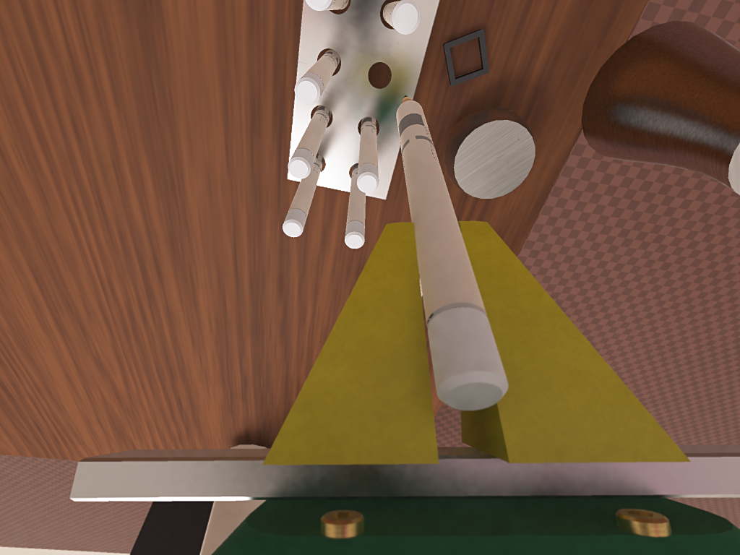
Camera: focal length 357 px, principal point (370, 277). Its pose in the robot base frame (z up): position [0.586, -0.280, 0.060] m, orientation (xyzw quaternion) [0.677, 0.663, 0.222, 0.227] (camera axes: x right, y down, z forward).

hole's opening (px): (379, 75)
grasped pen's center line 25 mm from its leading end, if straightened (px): (411, 111)
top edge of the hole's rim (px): (379, 62)
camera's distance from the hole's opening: 23.5 cm
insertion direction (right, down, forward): [0.00, -0.60, 0.80]
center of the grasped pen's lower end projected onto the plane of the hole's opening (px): (394, 69)

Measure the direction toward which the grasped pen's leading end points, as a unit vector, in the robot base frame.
[-0.10, 0.00, -0.99]

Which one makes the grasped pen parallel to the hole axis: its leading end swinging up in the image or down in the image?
down

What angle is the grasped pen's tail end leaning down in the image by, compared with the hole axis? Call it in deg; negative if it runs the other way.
6
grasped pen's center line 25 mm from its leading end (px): (410, 119)

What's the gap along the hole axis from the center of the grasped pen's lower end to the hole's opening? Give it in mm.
Can't tell exactly when looking along the axis: about 58 to 82 mm. A look from the side would help.
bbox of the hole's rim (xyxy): [368, 62, 391, 88]

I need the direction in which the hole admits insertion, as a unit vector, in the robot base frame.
[0.00, 0.00, -1.00]

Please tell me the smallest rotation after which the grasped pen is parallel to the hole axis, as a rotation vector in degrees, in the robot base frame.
[0, -6, 0]
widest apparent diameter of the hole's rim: 27 px
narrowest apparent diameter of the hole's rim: 23 px
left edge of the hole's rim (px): (368, 75)
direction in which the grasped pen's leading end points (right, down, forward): [0.00, -0.68, 0.73]

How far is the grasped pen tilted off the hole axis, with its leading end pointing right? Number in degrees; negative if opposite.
0
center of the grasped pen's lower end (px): (405, 96)

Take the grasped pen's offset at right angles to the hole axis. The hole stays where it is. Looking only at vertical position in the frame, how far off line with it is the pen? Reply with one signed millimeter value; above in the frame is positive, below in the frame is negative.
+3.3 mm

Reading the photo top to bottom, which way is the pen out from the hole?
Toward the top

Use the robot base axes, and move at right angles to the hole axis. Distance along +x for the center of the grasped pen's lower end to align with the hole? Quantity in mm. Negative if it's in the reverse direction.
3.1
